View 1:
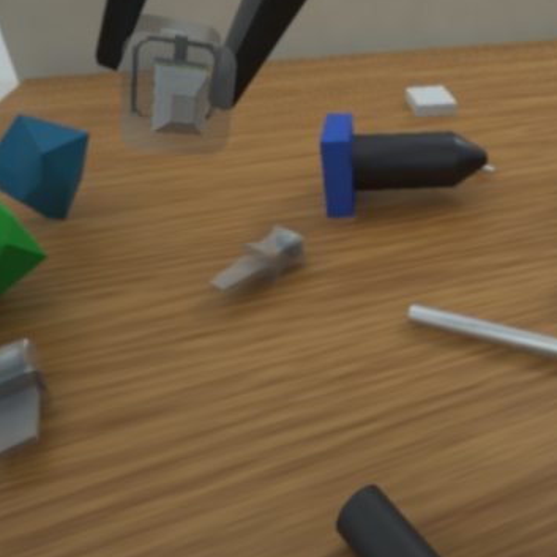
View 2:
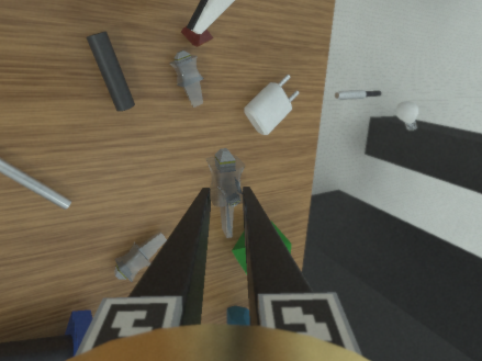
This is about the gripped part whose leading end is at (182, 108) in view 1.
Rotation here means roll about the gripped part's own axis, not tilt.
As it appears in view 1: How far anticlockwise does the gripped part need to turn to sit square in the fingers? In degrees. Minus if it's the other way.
-16
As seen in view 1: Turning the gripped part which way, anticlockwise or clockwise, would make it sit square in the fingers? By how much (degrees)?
16° clockwise
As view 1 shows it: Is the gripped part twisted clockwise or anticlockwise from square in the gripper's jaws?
anticlockwise
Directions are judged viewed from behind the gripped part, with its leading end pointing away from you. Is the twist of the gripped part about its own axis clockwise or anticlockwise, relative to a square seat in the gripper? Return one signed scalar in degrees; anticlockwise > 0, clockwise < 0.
-16
